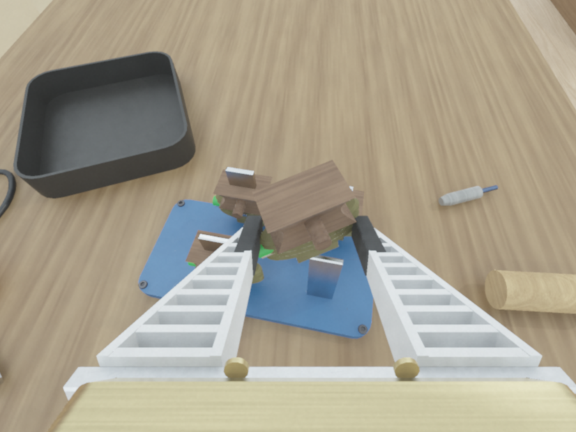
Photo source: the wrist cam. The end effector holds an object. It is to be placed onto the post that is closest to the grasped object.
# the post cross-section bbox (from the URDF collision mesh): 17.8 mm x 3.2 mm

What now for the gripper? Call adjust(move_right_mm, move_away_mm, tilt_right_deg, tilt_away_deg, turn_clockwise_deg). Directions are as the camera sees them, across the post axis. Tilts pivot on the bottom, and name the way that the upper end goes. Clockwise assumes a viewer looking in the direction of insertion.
adjust(6.1, -0.3, 9, 0, 32)

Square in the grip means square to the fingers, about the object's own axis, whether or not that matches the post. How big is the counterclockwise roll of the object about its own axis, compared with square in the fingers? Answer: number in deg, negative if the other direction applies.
+20
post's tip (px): x=326, y=258
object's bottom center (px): x=316, y=249
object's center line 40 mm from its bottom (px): x=304, y=205
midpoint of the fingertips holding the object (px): x=307, y=226
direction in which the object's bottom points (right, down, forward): [0.16, 0.54, 0.82]
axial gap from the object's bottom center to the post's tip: 0.84 cm
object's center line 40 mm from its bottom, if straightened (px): x=320, y=206
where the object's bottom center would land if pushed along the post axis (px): x=315, y=256
